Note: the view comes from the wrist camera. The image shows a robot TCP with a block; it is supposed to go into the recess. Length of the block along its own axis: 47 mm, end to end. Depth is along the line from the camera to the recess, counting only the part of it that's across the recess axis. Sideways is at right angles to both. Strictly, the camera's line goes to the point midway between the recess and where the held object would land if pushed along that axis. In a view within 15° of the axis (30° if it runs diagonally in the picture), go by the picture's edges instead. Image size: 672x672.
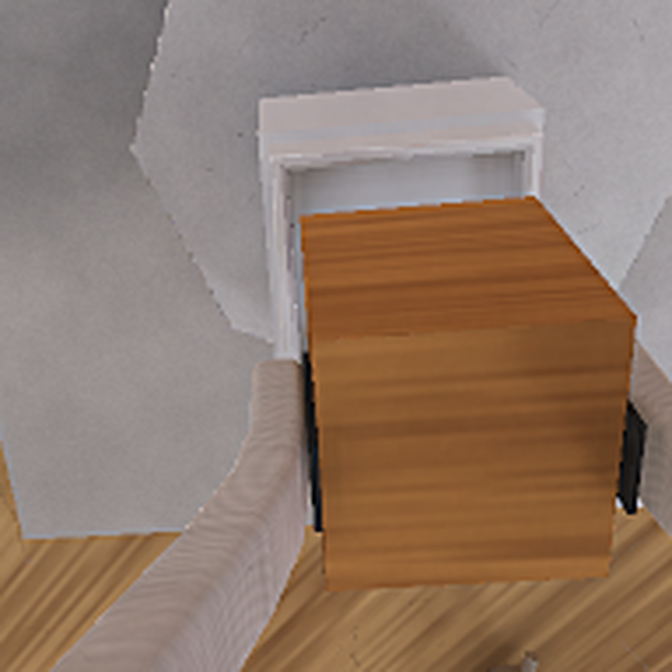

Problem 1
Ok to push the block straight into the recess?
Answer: Yes. It's lined up and straight, so push it straight in.
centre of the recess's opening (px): (406, 273)
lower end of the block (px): (416, 313)
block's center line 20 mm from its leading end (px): (435, 367)
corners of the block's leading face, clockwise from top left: (299, 215), (535, 195), (523, 403), (311, 417)
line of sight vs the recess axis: 22 degrees
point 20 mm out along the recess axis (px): (421, 318)
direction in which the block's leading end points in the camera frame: [0.04, -0.48, 0.87]
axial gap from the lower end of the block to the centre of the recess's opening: 18 mm
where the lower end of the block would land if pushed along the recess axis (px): (403, 274)
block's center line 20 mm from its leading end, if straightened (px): (434, 367)
